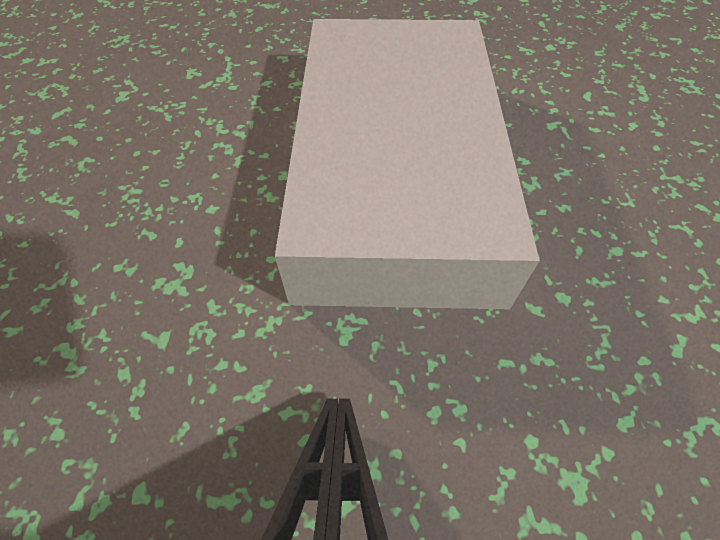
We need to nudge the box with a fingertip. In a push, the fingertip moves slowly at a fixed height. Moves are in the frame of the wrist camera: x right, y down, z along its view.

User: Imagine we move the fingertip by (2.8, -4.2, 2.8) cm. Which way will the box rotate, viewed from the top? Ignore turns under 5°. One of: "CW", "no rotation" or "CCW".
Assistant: CCW
